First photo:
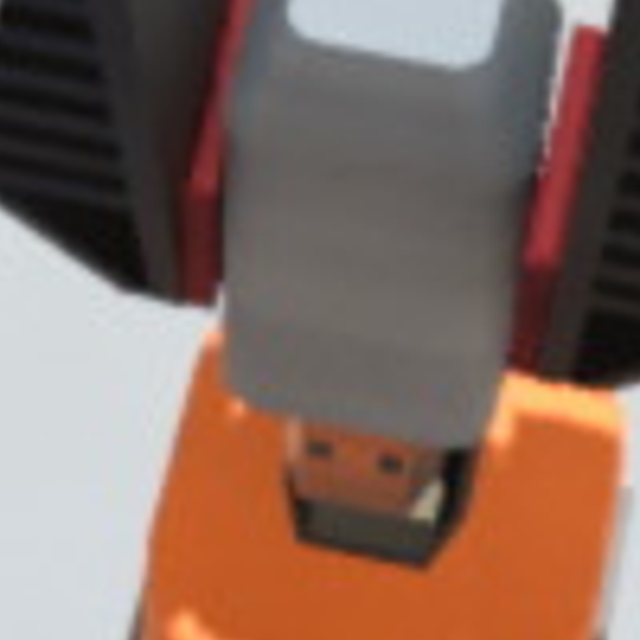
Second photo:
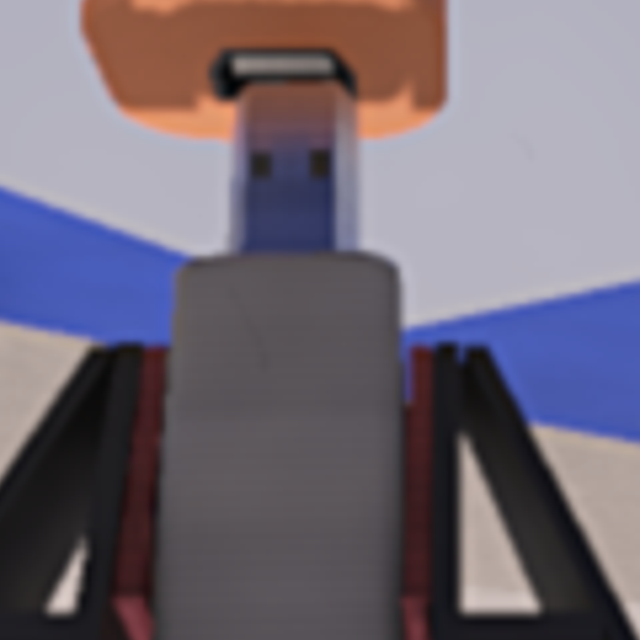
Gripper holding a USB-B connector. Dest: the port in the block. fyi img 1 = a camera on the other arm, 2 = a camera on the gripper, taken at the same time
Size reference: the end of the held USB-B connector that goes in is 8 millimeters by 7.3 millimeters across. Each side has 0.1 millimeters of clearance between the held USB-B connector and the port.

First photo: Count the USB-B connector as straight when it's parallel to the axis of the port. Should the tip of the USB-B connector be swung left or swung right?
It should be swung left.
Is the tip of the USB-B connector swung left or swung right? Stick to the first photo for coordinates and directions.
It's swung right.
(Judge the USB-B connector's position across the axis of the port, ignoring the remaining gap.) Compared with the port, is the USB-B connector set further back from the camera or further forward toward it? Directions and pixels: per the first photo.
Further back
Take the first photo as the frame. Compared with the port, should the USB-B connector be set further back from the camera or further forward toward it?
Further forward
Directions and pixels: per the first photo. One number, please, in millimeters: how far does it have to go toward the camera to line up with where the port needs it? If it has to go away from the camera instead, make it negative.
+1 mm
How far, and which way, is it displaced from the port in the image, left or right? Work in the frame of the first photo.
1 mm left
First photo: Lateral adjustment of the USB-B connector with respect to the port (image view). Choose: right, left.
Right
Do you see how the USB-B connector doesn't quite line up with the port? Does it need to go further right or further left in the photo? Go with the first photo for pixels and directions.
It needs to go further right.
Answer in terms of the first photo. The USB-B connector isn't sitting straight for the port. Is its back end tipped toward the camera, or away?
Toward
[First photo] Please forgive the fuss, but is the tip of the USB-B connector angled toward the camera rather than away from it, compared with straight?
No
